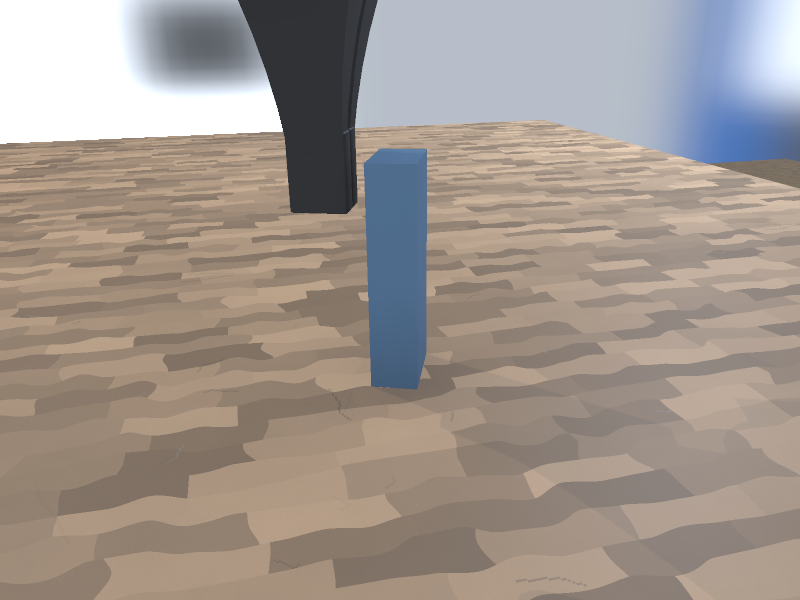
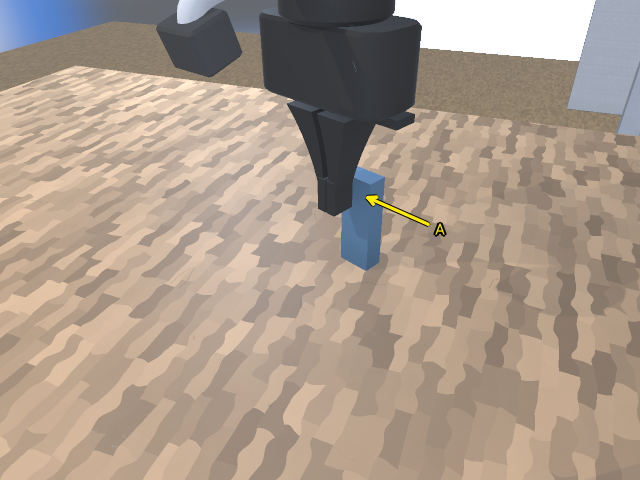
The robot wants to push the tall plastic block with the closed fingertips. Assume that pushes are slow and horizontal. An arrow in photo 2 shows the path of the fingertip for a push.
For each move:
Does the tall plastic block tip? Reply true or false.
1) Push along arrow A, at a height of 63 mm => true
